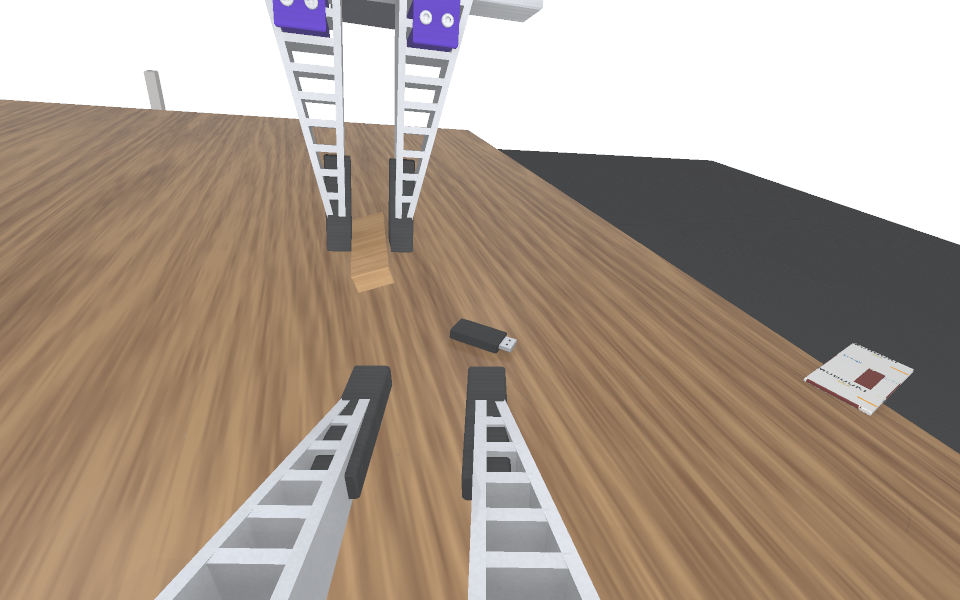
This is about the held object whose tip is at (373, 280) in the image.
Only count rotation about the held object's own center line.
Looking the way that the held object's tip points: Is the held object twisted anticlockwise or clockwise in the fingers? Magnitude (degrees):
19° clockwise
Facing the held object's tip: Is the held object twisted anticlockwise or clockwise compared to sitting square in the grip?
Anticlockwise
